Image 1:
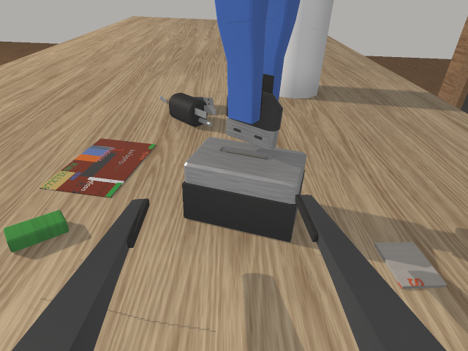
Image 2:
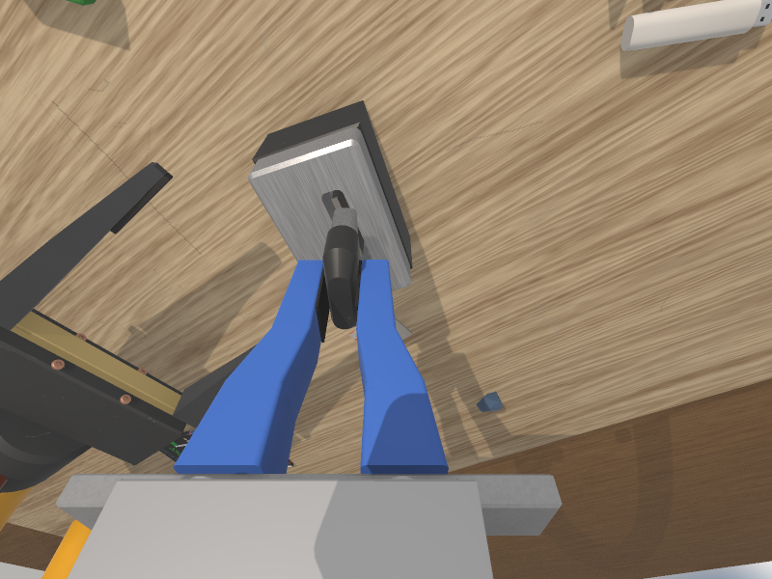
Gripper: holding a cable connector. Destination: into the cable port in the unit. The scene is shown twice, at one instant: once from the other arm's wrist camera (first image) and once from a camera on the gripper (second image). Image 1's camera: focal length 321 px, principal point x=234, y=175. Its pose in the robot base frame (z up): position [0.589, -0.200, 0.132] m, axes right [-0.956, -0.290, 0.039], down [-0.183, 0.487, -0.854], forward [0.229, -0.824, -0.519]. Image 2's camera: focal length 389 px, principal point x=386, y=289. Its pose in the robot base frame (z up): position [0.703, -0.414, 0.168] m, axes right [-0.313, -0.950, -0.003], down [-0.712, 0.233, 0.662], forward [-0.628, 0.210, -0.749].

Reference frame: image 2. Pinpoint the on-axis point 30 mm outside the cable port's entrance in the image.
x=340, y=280
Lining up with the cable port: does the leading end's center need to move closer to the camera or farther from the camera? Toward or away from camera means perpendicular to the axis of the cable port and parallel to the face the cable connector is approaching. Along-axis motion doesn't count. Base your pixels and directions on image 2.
closer
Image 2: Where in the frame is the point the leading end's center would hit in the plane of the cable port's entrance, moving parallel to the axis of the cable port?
x=350, y=233
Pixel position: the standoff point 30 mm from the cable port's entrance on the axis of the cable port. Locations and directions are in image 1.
x=249, y=106
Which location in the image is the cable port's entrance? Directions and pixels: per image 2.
x=347, y=230
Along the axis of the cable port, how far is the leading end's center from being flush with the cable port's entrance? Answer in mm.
8.9 mm
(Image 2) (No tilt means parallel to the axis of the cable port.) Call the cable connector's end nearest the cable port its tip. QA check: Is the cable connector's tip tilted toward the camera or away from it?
The tip is tilted 2° toward the camera.
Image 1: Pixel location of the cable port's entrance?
x=246, y=152
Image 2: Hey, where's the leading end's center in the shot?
x=348, y=247
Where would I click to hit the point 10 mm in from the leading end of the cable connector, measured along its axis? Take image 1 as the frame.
x=251, y=124
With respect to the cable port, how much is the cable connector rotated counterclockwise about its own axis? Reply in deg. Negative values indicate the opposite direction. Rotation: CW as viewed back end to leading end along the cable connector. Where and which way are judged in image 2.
-18
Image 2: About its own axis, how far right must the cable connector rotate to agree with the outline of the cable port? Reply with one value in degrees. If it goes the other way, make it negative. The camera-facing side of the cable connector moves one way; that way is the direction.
-18
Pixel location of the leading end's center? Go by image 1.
x=250, y=140
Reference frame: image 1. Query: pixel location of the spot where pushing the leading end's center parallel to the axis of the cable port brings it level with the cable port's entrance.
x=249, y=153
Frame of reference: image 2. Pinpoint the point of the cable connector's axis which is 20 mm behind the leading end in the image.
x=344, y=283
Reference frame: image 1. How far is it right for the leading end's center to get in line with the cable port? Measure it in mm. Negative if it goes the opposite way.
-1.8
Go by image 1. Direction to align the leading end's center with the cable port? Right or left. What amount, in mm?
1.8 mm left
